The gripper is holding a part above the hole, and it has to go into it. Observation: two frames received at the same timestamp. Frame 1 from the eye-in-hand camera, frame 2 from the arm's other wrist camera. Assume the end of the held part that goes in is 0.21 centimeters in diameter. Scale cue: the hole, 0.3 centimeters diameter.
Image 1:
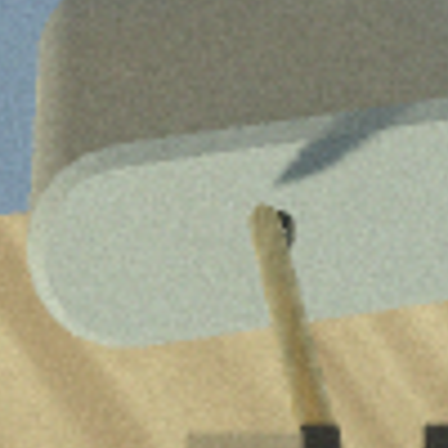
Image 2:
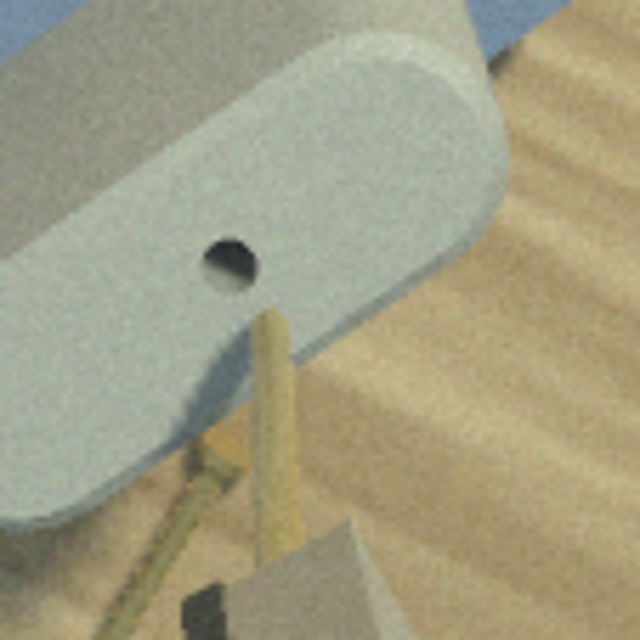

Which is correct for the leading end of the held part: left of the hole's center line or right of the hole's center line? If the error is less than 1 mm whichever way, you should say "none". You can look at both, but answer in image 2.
right
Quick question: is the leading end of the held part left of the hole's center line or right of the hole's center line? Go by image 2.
right
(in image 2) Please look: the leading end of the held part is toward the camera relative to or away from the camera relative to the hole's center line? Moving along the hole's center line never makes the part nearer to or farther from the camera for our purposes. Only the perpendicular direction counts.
away
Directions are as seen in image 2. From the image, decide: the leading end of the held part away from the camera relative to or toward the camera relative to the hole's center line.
away
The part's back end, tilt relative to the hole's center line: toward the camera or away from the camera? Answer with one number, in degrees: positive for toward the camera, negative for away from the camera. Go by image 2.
0.0
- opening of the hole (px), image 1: (274, 232)
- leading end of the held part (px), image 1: (260, 204)
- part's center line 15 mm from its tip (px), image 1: (282, 293)
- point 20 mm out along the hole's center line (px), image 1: (307, 357)
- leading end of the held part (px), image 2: (269, 307)
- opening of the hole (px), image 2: (229, 266)
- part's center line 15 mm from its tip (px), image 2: (274, 430)
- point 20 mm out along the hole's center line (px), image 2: (229, 429)
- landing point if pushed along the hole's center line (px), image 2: (269, 296)
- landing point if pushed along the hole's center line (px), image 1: (258, 196)
